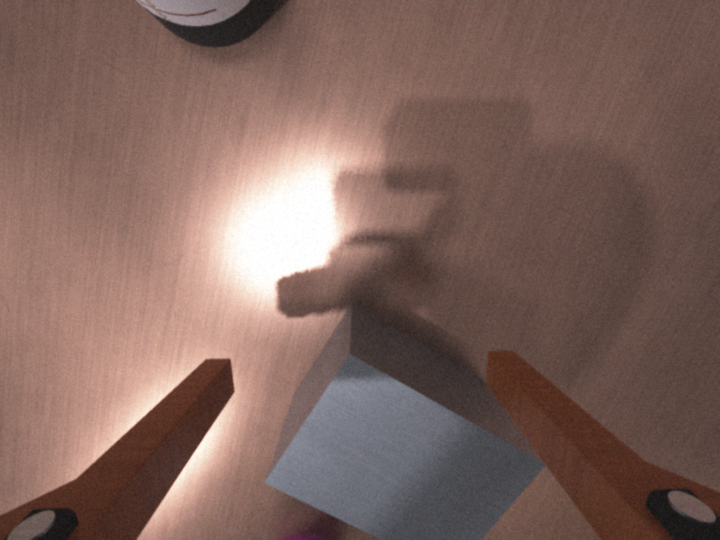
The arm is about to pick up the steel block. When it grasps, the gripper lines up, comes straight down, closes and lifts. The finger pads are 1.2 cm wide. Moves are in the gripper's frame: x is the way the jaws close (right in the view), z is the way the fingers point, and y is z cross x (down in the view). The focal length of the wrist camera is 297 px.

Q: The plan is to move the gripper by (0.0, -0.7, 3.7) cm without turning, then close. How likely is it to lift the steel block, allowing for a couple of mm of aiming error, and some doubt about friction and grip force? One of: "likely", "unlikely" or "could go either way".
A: unlikely
